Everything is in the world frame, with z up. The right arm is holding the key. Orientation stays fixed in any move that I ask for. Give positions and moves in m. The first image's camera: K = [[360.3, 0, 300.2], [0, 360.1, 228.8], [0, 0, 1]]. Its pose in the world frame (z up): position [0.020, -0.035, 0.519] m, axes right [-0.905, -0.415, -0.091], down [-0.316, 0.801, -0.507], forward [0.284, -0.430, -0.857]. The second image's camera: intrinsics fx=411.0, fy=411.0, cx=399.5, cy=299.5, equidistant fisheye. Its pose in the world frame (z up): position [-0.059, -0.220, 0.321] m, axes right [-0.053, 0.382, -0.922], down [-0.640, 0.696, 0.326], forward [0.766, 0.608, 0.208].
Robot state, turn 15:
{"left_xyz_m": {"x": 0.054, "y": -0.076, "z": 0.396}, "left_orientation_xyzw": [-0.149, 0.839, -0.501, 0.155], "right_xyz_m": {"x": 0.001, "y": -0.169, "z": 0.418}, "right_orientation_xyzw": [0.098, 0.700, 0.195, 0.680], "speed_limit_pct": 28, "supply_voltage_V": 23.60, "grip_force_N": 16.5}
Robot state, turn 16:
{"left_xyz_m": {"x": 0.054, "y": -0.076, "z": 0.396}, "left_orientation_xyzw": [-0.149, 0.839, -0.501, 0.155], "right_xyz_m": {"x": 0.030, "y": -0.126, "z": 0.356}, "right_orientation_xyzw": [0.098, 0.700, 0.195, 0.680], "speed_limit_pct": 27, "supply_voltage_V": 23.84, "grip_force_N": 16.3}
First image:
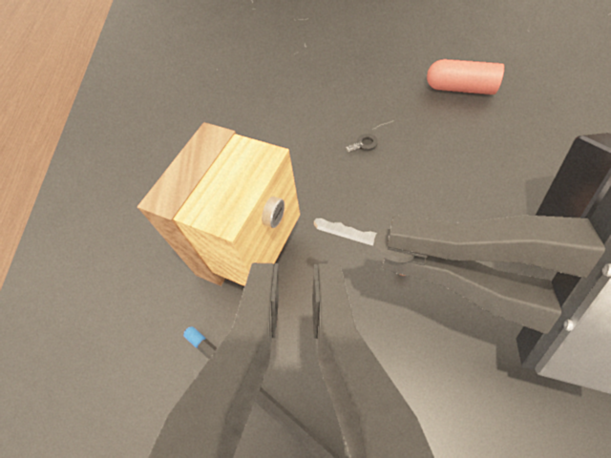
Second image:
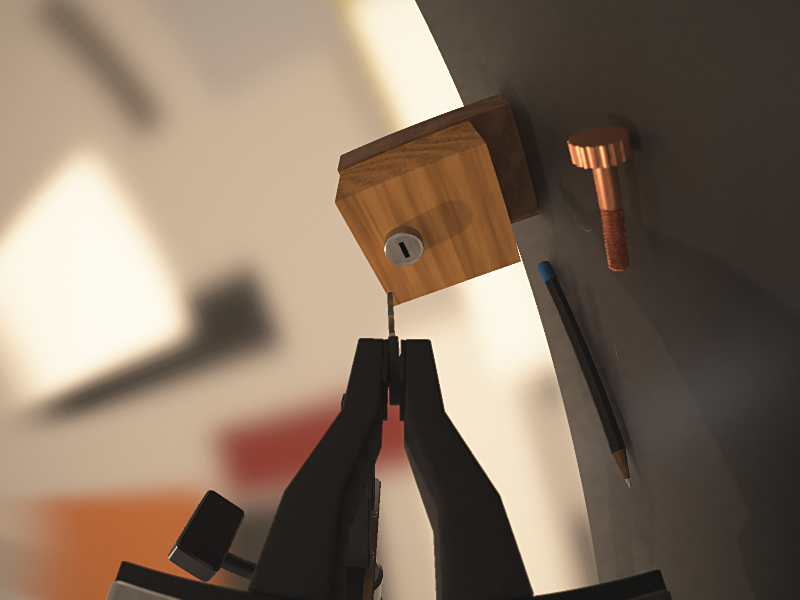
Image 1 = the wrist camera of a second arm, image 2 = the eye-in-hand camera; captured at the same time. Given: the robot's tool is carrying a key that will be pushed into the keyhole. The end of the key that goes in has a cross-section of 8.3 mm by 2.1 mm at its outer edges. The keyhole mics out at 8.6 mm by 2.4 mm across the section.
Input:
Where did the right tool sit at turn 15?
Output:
{"x": 0.001, "y": -0.169, "z": 0.418}
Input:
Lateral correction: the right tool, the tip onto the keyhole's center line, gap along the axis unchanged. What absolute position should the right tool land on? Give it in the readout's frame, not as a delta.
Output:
{"x": 0.030, "y": -0.128, "z": 0.347}
